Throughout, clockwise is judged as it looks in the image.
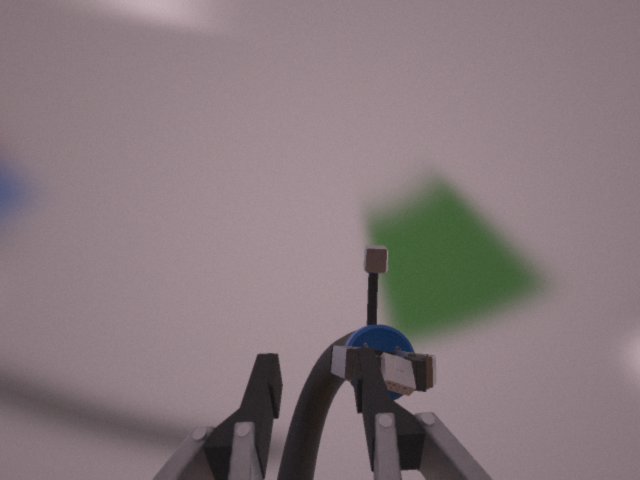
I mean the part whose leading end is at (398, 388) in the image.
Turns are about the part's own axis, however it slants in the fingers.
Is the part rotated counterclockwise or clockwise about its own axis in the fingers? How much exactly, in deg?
Clockwise, 16°
